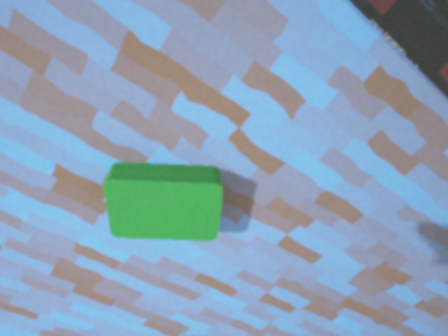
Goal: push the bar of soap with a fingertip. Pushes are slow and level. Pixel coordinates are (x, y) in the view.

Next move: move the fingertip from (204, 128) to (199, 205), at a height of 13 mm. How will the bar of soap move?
It slides, and turns clockwise by about 30° (seen from above).
